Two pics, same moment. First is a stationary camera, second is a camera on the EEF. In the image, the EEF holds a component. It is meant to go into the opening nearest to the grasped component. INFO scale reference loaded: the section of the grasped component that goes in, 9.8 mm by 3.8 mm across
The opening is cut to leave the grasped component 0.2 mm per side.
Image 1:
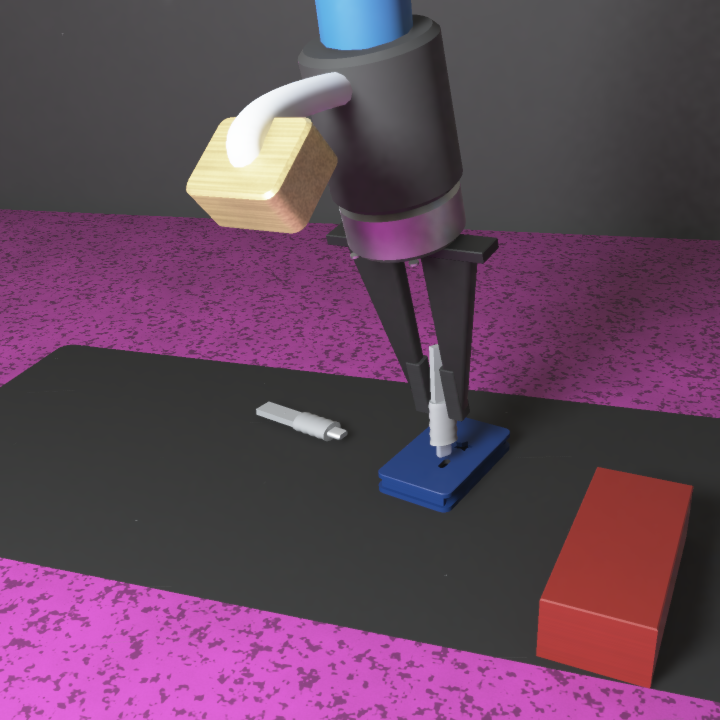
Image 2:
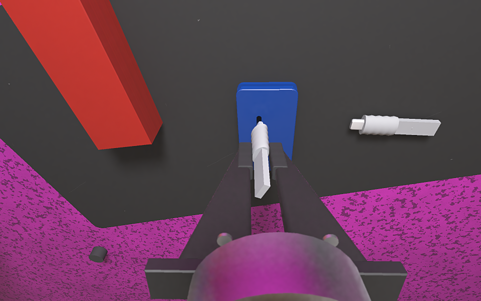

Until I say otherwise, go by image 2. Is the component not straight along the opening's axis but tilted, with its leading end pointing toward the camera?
Yes

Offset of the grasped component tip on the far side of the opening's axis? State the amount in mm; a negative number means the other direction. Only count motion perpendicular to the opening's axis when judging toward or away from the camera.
0

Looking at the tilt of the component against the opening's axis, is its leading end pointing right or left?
Left

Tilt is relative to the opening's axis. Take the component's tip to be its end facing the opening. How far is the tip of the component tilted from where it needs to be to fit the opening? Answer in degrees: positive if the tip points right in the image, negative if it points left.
-3°

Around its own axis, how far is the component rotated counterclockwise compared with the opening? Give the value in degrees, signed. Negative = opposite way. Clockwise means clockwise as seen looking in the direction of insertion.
-26

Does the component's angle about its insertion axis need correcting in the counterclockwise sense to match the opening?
Yes.

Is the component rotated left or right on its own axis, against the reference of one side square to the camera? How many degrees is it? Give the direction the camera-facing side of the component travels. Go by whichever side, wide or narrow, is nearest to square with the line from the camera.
29° right

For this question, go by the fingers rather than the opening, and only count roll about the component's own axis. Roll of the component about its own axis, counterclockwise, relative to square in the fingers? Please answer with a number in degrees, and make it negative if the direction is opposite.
-24
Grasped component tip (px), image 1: (444, 454)
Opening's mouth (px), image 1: (444, 463)
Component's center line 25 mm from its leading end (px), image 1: (443, 415)
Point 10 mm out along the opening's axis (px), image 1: (444, 448)
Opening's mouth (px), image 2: (259, 121)
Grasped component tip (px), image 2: (258, 125)
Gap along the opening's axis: 6 mm
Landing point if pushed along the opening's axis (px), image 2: (259, 121)
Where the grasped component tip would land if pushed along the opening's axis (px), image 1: (444, 463)
